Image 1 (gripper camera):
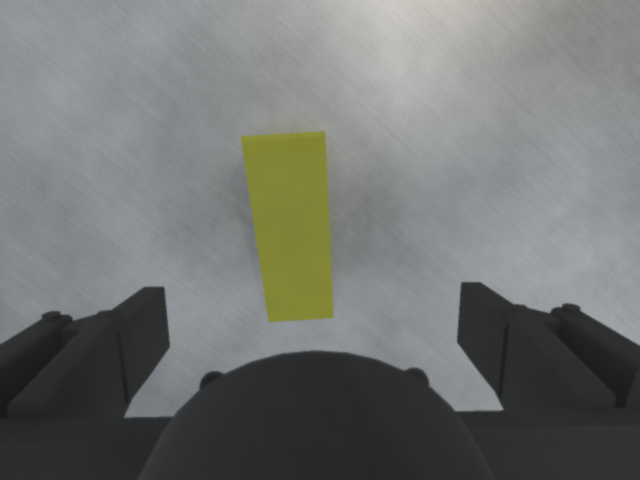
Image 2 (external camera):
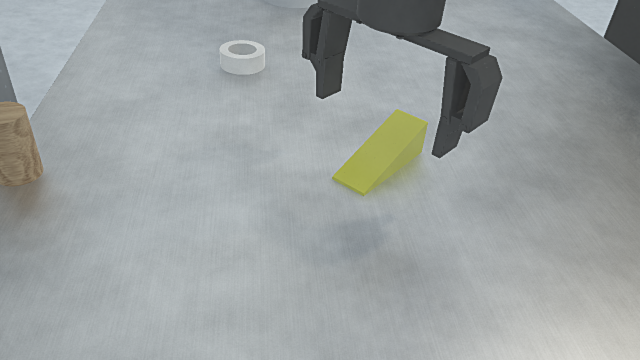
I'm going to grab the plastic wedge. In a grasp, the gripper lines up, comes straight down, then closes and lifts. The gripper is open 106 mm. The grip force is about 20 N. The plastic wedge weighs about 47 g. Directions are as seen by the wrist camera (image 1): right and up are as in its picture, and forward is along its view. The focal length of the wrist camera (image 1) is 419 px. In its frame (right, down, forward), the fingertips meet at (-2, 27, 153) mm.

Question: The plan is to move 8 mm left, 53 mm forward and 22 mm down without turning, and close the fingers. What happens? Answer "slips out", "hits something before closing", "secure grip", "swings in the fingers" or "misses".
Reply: misses
